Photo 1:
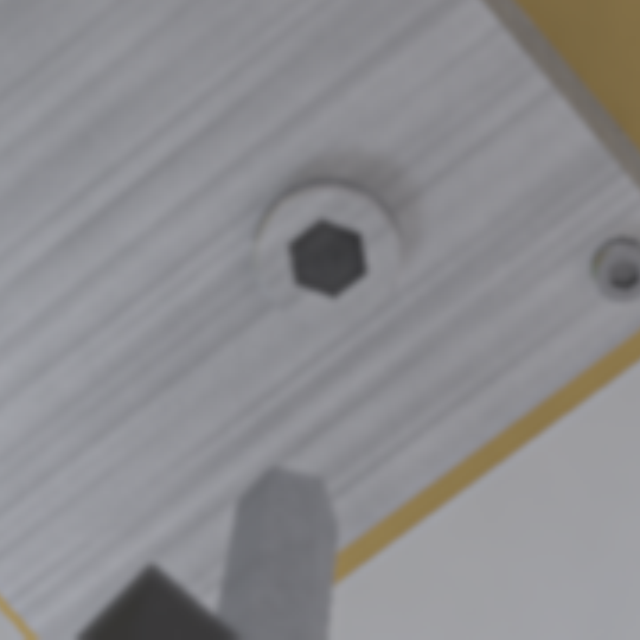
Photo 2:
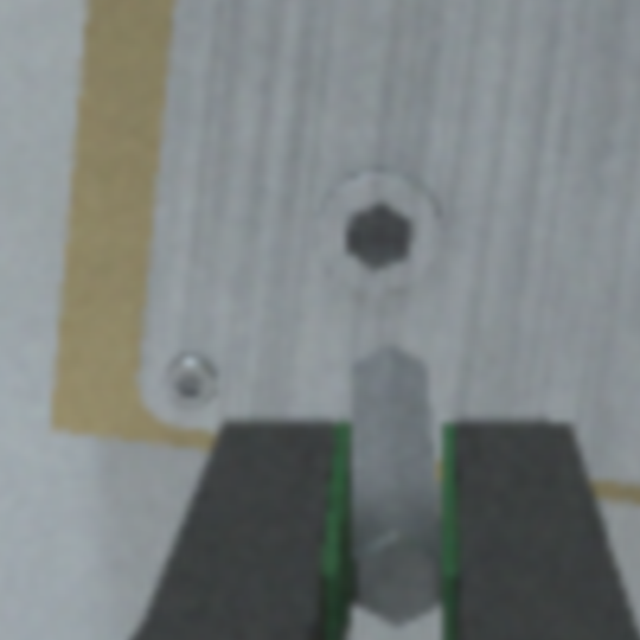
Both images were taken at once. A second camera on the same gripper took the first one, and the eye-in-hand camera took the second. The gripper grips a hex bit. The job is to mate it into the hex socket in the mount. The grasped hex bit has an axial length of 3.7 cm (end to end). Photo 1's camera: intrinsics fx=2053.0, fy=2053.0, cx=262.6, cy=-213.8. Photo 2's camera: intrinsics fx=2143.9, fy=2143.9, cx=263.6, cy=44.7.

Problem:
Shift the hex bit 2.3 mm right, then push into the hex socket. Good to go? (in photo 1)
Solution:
No. Swing the hex bit's back end 3° right, pivoting on its leading end. Roll it 8° clockwise, as seen from its back end. Then make that move, and slide it straight in.
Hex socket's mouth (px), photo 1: (327, 258)
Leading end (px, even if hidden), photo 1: (288, 508)
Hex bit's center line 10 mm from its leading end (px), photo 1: (276, 594)
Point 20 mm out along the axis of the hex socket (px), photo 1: (325, 363)
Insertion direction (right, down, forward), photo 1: [0.04, -0.17, 0.98]
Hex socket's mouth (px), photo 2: (378, 236)
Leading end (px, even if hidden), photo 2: (389, 381)
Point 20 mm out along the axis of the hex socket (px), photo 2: (375, 308)
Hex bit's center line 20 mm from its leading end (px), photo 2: (393, 479)
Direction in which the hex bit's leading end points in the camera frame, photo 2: [0.04, -0.20, 0.98]
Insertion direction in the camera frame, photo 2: [0.07, -0.24, 0.97]
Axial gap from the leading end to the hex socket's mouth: 41.1 mm
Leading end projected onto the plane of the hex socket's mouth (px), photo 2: (393, 220)
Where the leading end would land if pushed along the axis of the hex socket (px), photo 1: (301, 261)
